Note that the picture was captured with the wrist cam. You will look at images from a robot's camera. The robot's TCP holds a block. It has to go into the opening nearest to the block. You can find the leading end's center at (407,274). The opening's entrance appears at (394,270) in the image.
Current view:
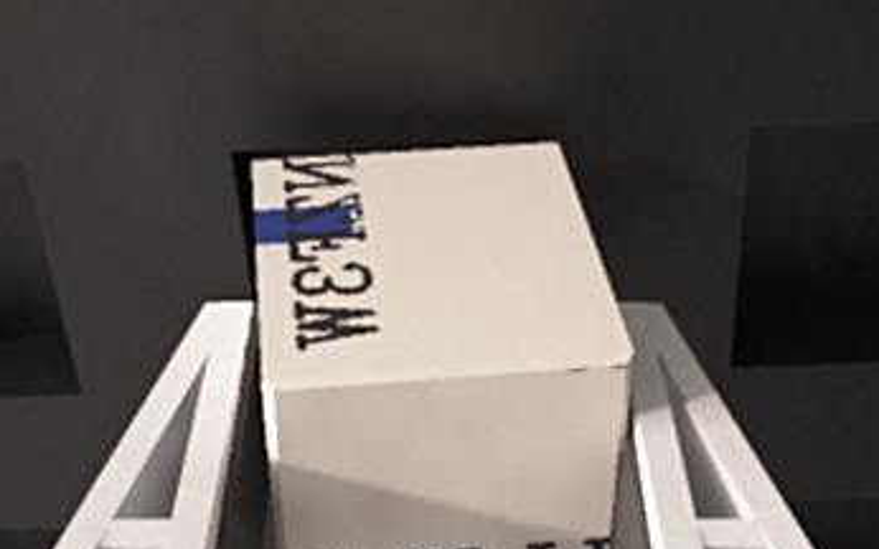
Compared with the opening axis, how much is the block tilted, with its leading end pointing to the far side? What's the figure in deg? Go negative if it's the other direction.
1.3
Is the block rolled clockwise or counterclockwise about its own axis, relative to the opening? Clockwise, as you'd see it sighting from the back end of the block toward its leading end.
Clockwise
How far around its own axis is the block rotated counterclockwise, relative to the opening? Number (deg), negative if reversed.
-3.0
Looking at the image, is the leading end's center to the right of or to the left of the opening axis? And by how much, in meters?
Right, 0.0012 m
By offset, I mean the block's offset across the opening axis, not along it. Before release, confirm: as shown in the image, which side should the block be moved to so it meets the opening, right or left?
Left
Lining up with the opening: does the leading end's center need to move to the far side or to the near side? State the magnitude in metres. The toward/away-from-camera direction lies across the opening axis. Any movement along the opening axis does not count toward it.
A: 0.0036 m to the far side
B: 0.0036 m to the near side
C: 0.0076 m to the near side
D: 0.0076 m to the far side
A
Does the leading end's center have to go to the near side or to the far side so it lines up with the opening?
Far side
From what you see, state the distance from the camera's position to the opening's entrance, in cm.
13.9 cm
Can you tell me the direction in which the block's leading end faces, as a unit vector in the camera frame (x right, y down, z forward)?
[-0.12, -0.60, 0.79]
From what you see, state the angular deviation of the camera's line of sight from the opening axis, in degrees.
35.6 degrees
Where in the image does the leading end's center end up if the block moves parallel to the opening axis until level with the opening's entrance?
(408,237)
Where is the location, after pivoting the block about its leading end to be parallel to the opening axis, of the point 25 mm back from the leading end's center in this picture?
(402,470)
